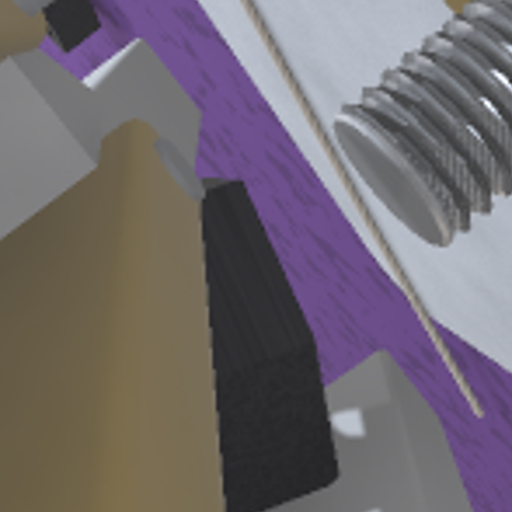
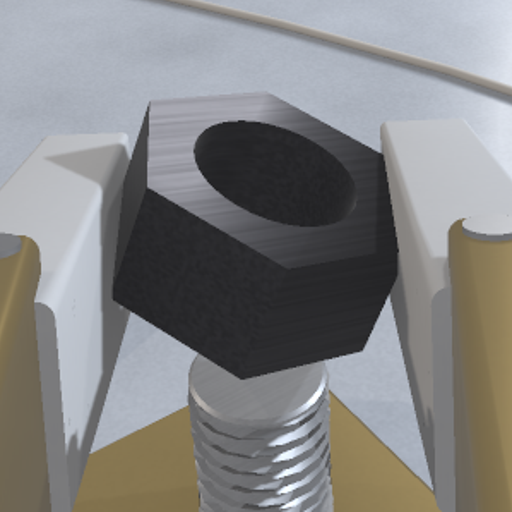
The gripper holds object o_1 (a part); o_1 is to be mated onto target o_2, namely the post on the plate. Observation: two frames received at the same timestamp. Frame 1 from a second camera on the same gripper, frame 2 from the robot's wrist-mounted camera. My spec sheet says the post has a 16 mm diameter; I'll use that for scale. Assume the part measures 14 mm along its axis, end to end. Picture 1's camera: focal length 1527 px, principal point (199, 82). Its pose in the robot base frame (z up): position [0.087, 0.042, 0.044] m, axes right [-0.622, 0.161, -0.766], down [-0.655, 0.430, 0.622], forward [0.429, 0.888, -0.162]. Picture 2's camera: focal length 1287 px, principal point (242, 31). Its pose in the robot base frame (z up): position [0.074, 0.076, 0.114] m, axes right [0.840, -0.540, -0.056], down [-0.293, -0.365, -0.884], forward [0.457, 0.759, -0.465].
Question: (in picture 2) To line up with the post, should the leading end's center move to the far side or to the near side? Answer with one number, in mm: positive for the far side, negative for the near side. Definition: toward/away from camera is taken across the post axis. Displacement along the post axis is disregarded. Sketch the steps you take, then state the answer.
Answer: Picture 2: leading end at (234, 277), post at (257, 371)
Picture 1: leading end at (270, 320), post at (387, 183)
Let g be the gap along the axis, d the offset away from picture 2's camera, and s the offset to the right in picture 2
s ≈ -1.7 mm
In picture 2 it looks 9.3 mm out along the axis: 0.74 g + 0.67 d + 0.01 s = 9.3
In picture 1 it looks 15.1 mm out along the axis: 0.98 g + 0.21 d - 0.04 s = 15.1
Solving: g = 16.2 mm, d = -4.0 mm
=> +4.0

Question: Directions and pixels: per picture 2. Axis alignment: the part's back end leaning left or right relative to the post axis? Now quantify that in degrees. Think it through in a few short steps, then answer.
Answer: Leading end at (234, 277)
10 mm back along its center line: (264, 200)
If it were straight, that would be at (228, 196)
The difference has a component of 35.7 px right
At about 10.19 px/mm, that's 35.7 / 10.19 = 3.5 mm
Its back end leans asin(3.5 / 10) = 20° that way, so its leading end points left
=> 20 degrees right
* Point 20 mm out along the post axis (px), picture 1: (215, 328)
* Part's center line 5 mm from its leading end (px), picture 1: (215, 340)
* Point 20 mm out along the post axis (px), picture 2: (247, 223)
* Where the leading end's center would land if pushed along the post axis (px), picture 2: (243, 398)
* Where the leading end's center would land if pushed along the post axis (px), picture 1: (412, 199)
